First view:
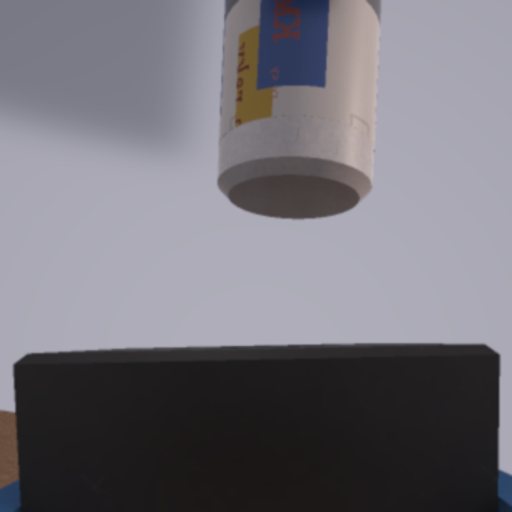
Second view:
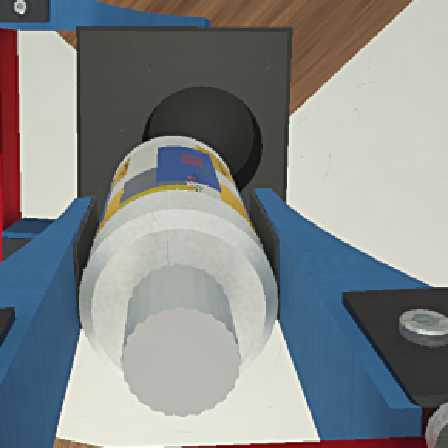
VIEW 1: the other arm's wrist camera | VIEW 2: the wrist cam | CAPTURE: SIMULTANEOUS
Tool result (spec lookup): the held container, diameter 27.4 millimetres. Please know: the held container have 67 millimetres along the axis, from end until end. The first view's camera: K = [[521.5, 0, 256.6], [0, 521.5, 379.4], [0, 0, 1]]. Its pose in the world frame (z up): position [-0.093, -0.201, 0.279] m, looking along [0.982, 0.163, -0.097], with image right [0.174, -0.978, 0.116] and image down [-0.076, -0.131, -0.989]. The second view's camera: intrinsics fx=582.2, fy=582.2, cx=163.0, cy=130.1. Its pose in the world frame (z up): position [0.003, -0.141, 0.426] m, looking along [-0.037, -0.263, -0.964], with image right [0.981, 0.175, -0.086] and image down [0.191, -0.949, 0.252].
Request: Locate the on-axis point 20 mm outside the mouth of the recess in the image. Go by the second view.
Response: x=201, y=158

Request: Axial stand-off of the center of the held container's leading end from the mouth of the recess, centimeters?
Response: 2.6 cm

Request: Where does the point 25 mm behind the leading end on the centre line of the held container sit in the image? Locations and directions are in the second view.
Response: x=174, y=232

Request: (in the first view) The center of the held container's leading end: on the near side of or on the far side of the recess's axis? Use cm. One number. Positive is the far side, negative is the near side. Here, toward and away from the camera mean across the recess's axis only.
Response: -0.6

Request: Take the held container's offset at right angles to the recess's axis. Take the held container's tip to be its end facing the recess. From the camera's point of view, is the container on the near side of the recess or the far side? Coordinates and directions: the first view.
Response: The near side.

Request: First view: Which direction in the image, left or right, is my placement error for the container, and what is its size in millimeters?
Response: Right, 7 mm

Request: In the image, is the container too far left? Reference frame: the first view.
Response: No

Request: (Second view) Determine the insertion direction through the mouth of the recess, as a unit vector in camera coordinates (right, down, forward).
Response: [0.06, -0.12, 0.99]

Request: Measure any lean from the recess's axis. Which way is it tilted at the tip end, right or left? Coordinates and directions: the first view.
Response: left

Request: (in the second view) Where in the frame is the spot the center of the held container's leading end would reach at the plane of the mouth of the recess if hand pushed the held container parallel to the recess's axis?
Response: x=177, y=171

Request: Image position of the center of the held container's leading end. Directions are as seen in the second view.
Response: x=172, y=193

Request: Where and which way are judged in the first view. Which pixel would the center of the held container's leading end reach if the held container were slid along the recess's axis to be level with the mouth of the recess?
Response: x=295, y=345

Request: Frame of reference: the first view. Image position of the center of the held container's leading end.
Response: x=293, y=199

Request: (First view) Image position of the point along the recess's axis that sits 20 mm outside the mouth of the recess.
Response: x=254, y=242

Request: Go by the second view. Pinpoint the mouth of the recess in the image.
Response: x=201, y=146

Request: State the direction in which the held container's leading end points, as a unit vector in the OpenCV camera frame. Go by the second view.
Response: [0.00, -0.18, 0.98]

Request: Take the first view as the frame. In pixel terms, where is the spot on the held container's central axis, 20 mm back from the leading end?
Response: x=298, y=87

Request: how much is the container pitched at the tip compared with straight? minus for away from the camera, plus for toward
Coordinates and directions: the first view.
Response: +4°

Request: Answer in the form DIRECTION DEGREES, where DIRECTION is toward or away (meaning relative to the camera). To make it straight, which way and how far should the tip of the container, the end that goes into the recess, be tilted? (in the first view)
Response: away 4

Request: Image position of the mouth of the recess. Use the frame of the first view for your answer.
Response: x=256, y=346
